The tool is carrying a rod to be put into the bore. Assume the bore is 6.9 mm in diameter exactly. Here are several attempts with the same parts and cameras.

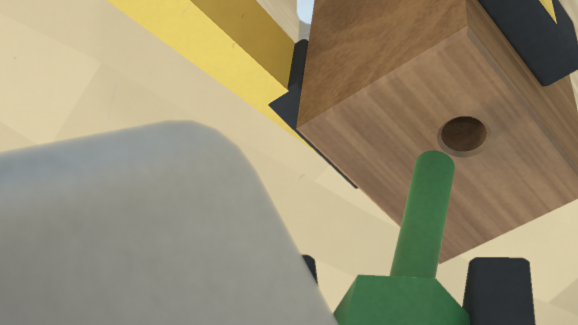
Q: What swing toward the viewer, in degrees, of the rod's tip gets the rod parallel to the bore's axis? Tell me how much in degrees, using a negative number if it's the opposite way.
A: 3

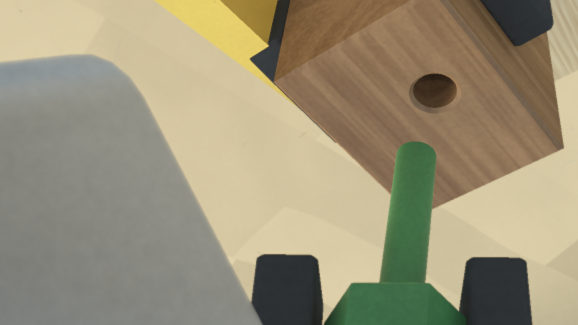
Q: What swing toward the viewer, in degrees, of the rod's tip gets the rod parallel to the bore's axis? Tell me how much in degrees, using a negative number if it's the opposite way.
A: 0

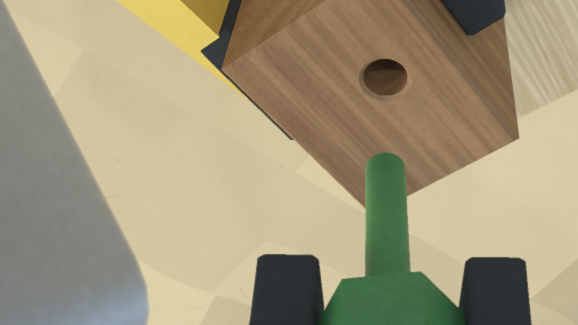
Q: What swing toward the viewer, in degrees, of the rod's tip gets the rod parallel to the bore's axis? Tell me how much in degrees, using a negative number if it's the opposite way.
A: 3

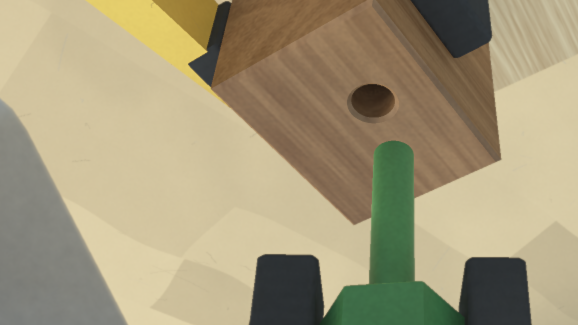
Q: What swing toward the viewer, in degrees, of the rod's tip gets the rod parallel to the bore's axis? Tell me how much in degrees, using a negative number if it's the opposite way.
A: 0

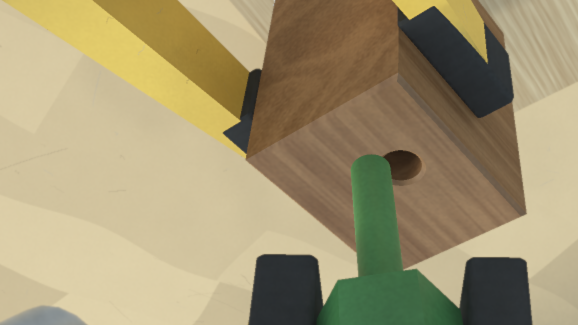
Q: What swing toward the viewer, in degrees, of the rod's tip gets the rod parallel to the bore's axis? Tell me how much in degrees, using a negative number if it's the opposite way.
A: 7

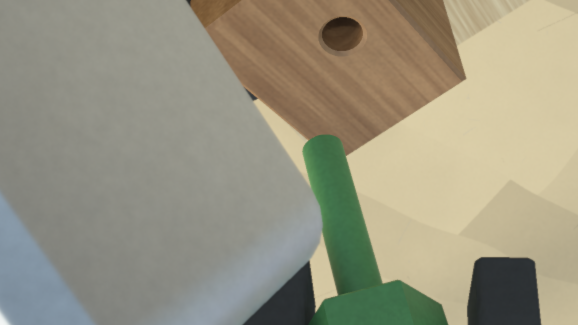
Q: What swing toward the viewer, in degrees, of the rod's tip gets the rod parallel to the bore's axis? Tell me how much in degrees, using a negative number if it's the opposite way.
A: -5

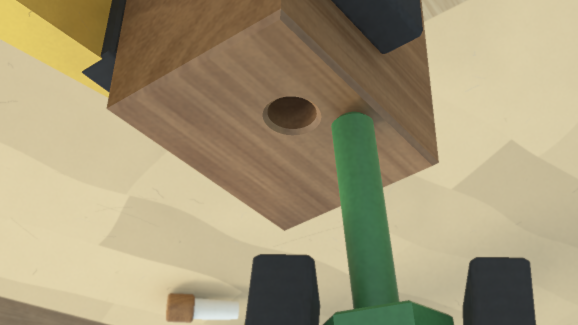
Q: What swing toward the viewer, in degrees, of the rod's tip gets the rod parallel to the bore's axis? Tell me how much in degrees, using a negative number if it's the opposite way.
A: -9

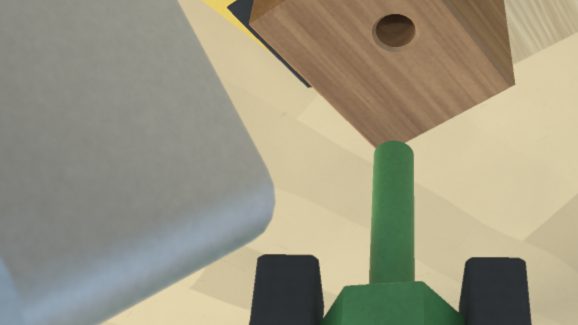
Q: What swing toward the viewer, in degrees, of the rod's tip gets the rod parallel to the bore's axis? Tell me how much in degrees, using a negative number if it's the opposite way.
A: 0
